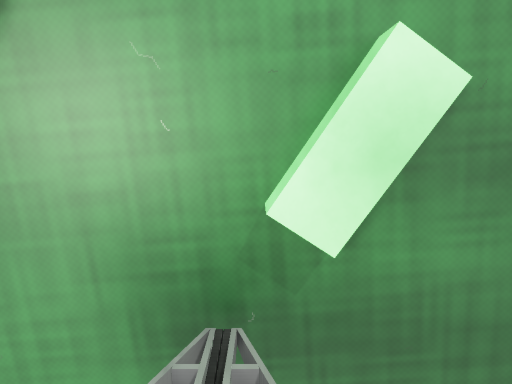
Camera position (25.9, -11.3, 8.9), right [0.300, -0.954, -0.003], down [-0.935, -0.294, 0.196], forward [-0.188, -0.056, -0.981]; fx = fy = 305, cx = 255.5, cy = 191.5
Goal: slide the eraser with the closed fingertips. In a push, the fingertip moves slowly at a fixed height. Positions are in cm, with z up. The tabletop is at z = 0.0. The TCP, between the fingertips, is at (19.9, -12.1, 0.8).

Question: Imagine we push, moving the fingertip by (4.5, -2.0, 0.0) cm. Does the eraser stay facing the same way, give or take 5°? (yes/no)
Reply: no

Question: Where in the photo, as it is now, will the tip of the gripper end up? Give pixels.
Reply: (337, 218)

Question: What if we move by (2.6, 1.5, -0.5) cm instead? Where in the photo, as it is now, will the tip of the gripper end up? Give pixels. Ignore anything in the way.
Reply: (200, 237)

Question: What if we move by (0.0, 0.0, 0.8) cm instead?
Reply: (221, 354)
